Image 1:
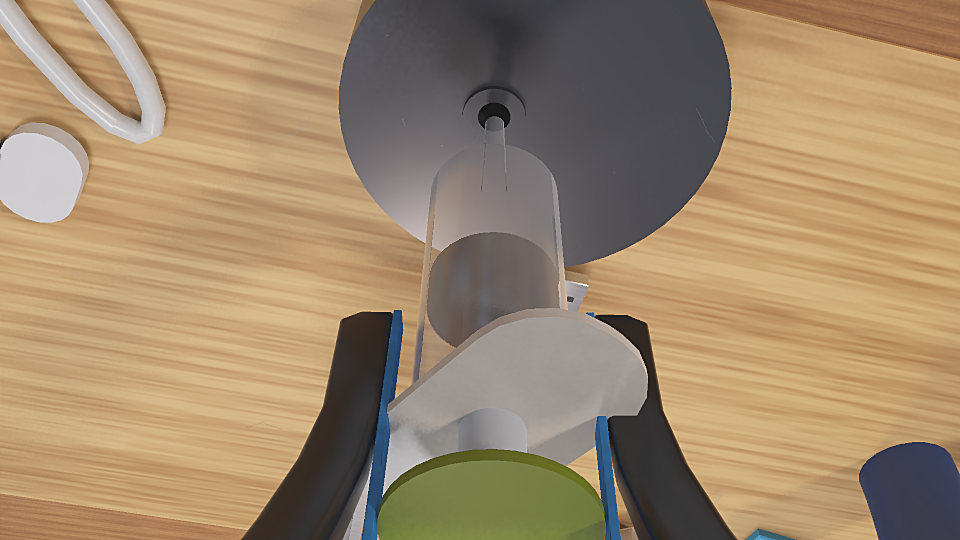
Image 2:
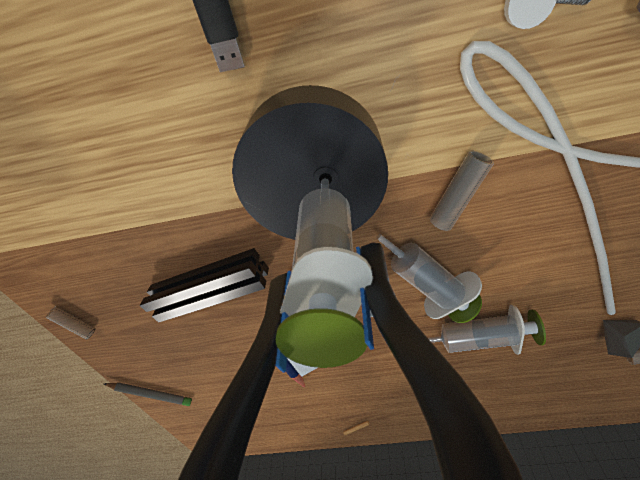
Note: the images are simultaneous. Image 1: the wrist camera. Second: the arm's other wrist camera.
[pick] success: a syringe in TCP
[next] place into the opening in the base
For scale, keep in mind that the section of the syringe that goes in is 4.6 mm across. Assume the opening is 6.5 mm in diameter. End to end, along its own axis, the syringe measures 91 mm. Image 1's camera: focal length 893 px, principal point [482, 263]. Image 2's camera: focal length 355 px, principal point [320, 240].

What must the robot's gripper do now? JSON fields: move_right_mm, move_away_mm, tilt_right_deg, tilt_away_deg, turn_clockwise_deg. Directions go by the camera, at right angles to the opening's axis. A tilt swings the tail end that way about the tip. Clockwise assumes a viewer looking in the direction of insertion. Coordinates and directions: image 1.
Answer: {"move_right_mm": -0.1, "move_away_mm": -0.1, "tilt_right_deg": 0, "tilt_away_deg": 0, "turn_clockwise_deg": 0}

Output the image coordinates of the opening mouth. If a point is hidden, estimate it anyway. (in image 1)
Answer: [494, 117]

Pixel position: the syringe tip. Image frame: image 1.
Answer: [494, 124]

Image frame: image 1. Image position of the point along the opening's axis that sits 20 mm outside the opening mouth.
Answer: [493, 174]

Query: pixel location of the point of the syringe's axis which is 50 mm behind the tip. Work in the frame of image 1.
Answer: [493, 296]

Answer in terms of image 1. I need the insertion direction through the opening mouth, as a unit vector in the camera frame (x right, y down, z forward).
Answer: [0.02, -0.64, 0.77]

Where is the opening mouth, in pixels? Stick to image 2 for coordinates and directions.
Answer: [325, 179]

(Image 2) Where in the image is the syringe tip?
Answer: [325, 181]

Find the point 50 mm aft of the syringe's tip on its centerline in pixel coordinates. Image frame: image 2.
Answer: [323, 249]

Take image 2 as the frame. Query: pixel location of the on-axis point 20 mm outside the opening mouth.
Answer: [325, 201]

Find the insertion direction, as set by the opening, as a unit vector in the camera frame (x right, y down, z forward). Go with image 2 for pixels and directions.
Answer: [0.02, -0.63, 0.78]

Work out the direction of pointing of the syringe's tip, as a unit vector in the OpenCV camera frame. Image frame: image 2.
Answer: [0.02, -0.63, 0.78]

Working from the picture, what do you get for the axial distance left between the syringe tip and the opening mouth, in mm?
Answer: 2.8 mm

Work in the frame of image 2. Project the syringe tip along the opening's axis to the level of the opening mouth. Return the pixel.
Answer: [325, 179]

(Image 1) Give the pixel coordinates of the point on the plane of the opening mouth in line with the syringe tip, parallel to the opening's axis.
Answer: [494, 117]
